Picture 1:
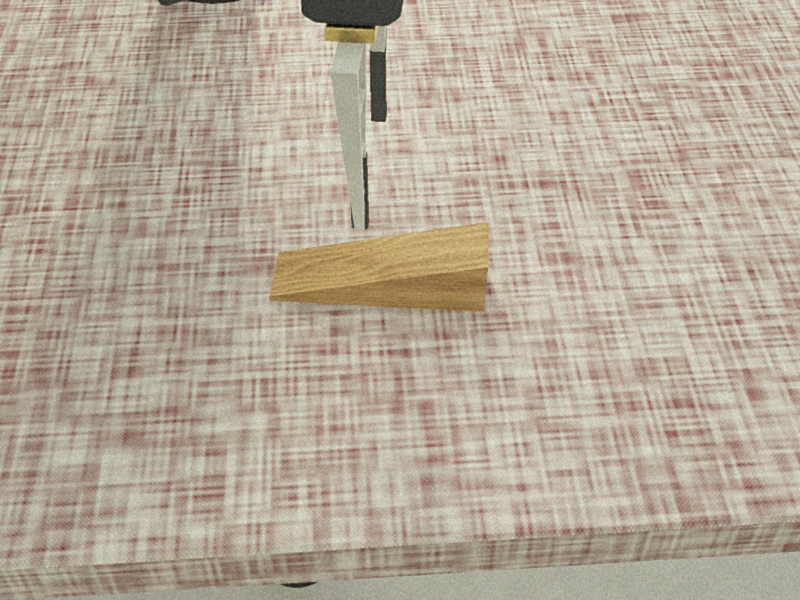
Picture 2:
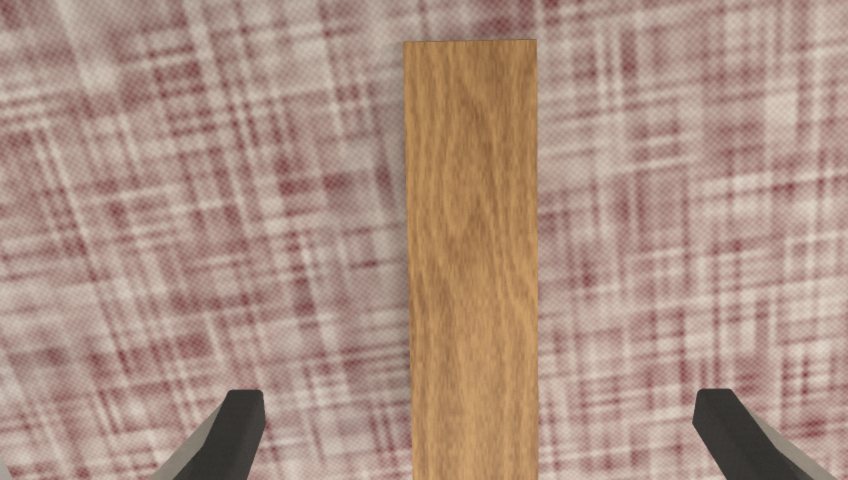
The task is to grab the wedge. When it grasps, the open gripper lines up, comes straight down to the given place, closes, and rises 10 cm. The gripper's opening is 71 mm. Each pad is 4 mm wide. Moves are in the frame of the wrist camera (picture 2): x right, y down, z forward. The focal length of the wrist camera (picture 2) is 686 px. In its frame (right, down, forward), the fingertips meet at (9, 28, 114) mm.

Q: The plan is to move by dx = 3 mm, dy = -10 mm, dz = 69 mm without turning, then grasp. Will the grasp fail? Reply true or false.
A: false

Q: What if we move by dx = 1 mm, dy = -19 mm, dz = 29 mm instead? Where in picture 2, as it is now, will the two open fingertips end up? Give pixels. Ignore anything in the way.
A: (301, 280) and (643, 280)

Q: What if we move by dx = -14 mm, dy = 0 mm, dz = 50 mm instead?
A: (256, 355) and (553, 355)

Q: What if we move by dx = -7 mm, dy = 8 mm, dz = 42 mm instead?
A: (276, 397) and (589, 396)
